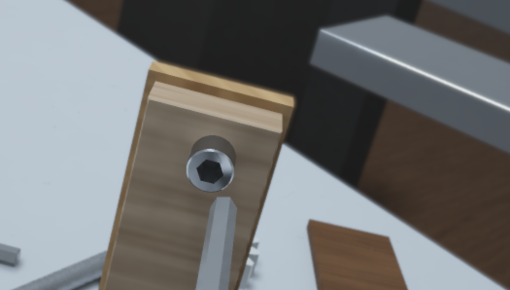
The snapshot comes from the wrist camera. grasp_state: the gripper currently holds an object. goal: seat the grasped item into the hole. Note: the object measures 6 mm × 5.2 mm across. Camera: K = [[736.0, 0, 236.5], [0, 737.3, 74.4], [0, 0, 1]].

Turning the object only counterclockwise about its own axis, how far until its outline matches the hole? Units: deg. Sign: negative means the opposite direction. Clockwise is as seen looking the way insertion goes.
-15
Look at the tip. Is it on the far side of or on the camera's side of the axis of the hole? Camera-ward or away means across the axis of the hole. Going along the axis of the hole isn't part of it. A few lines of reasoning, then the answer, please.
Tip at (223, 206), hole at (209, 171)
Gap along the axis ≈ 6.5 mm
Pushed straight in, it lands at (225, 192)
Its miss has a component of 18.2 px away from the camera
Scale that way ≈ 3.87 px/mm
Offset = 18.2 / 3.87 = 4.7 mm
Answer: far side
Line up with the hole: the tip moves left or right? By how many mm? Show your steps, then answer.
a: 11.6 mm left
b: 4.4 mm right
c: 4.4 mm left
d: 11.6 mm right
Tip at (223, 206), hole at (209, 171)
Gap along the axis ≈ 6.5 mm
Pushed straight in, it lands at (225, 192)
Its miss has a component of 19.1 px right
Scale that way ≈ 4.32 px/mm
Offset = 19.1 / 4.32 = 4.4 mm
Answer: c
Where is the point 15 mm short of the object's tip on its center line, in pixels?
(218, 242)
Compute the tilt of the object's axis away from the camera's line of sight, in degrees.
29°
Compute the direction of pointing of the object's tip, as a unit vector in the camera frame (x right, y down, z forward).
[0.05, -0.33, 0.94]
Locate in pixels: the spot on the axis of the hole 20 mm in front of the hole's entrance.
(201, 215)
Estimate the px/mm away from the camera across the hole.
3.9
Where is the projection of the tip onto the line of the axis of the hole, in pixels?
(207, 184)
